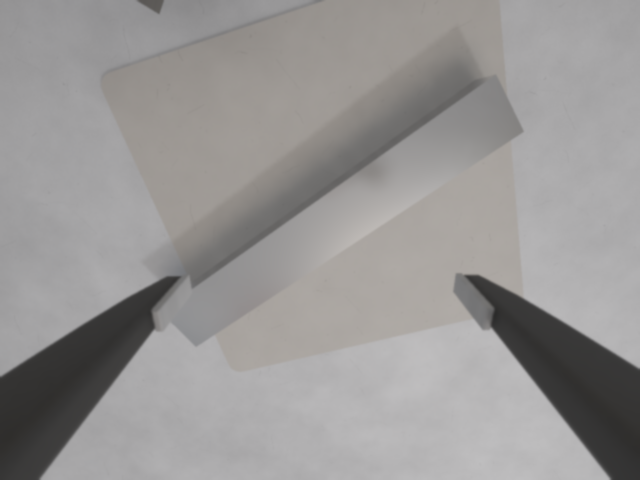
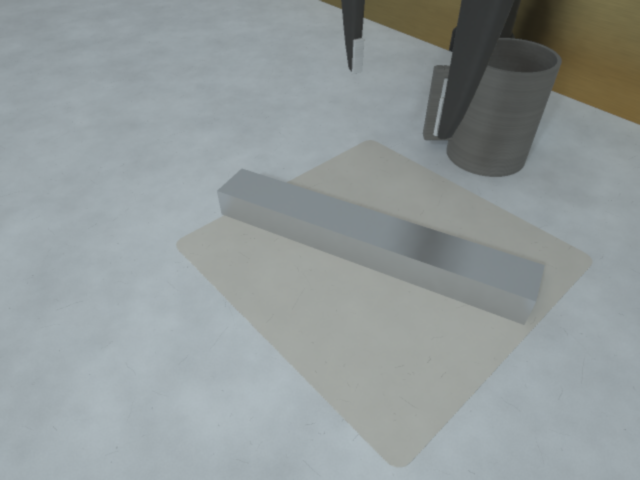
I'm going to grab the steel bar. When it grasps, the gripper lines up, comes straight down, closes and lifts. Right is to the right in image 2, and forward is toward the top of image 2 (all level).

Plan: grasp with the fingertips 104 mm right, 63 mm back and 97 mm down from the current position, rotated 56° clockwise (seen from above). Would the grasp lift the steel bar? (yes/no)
no
